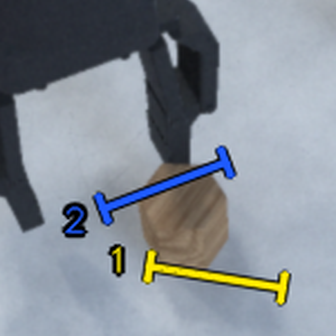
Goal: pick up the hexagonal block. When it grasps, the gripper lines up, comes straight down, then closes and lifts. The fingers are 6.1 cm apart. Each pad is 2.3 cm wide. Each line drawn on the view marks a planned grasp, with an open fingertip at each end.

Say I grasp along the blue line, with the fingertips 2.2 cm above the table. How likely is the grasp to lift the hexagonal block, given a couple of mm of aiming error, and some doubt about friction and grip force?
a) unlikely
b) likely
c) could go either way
b
